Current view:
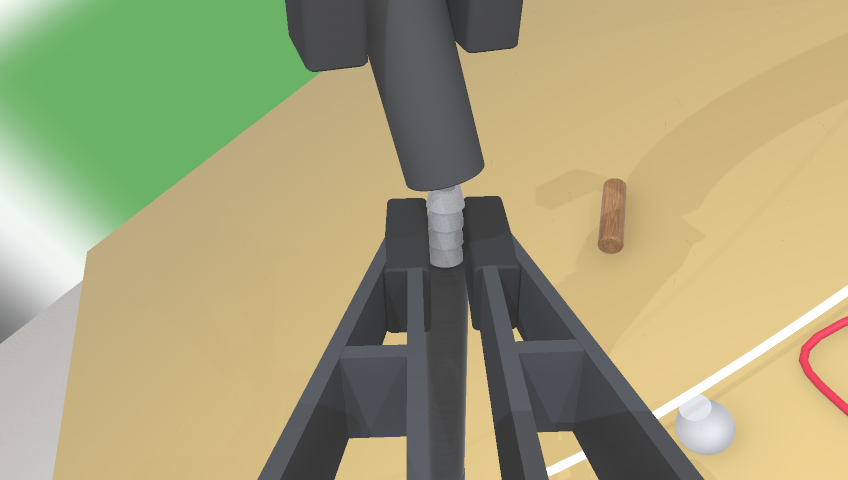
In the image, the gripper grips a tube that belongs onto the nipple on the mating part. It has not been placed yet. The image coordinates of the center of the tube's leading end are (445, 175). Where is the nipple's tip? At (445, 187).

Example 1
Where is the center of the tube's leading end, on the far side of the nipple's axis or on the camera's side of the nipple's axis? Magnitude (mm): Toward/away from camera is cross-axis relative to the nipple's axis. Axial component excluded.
Camera's side, 28 mm
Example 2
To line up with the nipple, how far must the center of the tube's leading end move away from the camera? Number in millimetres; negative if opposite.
28
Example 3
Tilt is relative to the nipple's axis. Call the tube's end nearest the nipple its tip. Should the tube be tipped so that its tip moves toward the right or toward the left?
Its tip should move toward the left.
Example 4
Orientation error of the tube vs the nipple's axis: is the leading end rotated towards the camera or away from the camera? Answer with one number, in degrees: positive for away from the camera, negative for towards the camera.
-7
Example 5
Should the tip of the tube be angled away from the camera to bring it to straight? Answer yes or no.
yes
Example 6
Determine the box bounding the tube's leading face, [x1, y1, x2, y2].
[406, 159, 484, 192]
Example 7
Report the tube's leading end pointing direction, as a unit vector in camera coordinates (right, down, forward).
[0.26, 0.88, 0.39]
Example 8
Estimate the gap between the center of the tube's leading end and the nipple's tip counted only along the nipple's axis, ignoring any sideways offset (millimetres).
17 mm
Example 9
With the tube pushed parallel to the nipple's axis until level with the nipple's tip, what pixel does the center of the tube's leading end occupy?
(445, 248)
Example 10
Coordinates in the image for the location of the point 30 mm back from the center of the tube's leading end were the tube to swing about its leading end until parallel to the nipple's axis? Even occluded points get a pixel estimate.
(445, 17)
